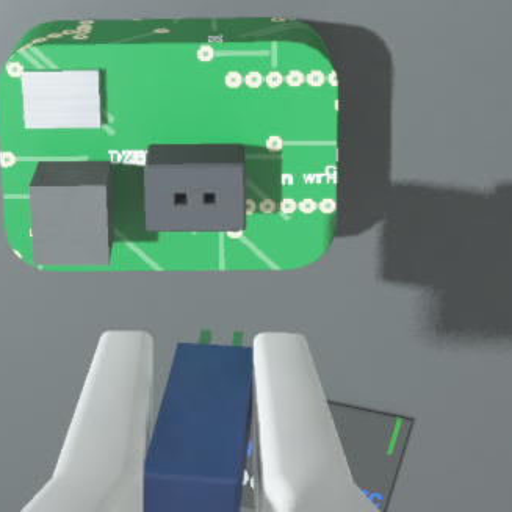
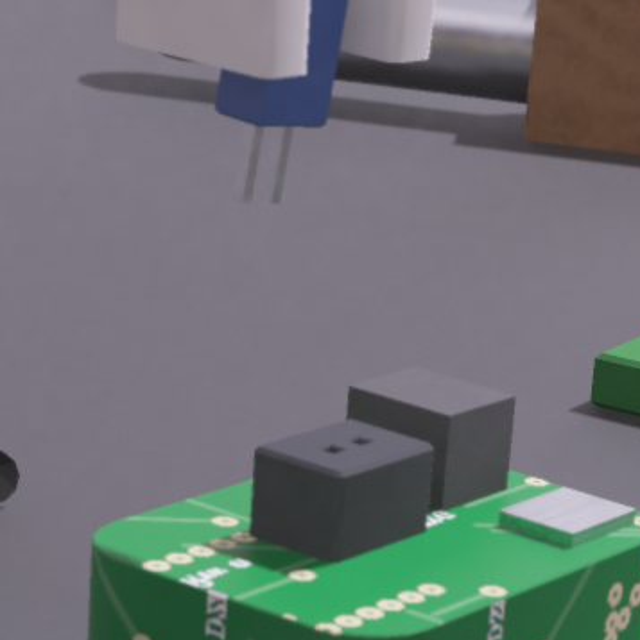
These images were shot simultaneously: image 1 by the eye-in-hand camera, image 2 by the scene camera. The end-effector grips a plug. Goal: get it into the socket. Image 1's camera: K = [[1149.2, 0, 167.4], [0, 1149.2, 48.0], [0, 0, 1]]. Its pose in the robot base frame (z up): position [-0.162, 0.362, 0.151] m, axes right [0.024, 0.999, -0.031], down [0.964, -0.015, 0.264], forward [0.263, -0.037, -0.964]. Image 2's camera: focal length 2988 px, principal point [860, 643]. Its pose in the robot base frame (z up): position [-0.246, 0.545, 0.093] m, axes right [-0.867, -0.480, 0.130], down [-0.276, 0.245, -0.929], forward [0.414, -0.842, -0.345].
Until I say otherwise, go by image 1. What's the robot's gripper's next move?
Tilt the plug's tail end 5.9° right and 3.2° farther from the camera, pivoting on its tip. Move the plug 3.0 mm left and 8.1 mm closer to the camera. Then guide it straight in.

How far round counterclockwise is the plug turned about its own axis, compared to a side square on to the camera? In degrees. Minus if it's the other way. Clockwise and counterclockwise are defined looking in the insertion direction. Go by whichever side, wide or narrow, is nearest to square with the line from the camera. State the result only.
9.7
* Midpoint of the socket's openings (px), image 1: [195, 199]
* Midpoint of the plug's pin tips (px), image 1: [222, 335]
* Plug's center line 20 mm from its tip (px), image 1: [203, 433]
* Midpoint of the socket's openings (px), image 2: [345, 444]
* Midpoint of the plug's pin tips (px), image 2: [255, 202]
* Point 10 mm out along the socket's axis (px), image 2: [354, 323]
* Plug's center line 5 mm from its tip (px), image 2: [266, 139]
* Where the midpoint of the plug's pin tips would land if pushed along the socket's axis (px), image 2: [241, 426]
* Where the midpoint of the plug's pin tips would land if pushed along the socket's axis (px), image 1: [220, 260]
